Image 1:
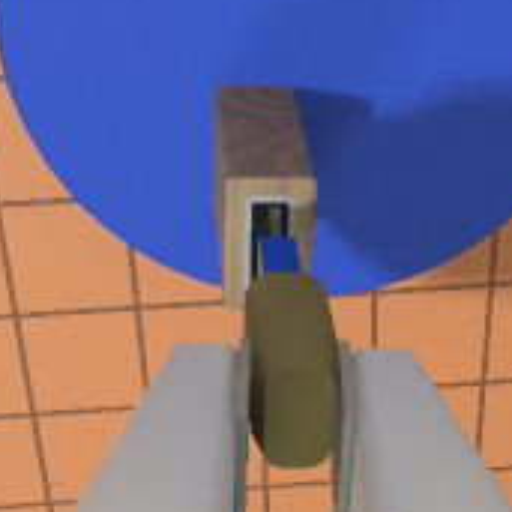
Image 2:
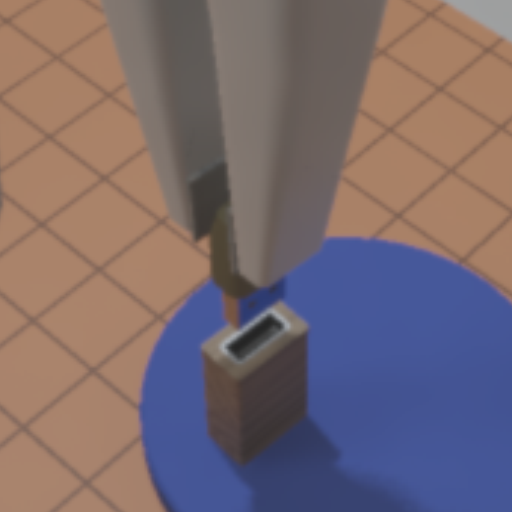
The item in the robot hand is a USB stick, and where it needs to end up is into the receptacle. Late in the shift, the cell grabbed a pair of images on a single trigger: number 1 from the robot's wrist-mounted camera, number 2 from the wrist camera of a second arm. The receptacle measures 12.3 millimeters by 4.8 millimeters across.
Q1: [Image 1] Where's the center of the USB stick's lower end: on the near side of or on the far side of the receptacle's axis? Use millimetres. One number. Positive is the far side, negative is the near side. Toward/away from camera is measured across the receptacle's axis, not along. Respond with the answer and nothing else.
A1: 0.0
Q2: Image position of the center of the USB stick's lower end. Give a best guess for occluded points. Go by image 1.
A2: (274, 280)
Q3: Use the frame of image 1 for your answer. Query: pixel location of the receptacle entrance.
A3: (269, 246)
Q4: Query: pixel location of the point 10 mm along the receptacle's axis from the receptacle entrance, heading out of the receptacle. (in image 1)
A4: (275, 284)
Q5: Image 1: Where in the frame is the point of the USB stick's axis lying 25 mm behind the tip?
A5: (294, 395)
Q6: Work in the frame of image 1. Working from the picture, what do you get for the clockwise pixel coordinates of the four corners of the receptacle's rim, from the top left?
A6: (251, 201), (289, 201), (285, 288), (249, 288)
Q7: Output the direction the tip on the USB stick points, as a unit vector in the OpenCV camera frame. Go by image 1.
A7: [-0.11, -0.59, 0.80]
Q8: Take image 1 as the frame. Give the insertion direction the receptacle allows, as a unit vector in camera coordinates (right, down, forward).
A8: [-0.11, -0.59, 0.80]
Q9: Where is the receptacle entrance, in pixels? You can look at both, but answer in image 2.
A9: (255, 336)
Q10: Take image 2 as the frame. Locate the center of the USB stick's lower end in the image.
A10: (254, 308)
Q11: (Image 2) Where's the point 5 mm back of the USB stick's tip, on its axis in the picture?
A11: (254, 291)
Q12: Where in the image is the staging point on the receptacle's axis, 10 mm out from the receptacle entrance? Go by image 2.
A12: (254, 305)
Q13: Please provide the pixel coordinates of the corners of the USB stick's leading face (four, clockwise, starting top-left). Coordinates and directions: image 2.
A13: (222, 318), (270, 283), (286, 297), (238, 332)
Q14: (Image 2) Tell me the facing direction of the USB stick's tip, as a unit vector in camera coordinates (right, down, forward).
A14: [-0.03, 0.65, 0.76]
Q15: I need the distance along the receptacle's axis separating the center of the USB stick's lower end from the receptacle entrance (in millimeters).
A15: 9.1 mm
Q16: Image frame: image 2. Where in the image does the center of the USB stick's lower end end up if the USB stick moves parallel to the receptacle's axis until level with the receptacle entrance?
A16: (255, 336)
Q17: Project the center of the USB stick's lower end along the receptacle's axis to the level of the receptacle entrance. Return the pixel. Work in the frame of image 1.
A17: (269, 245)
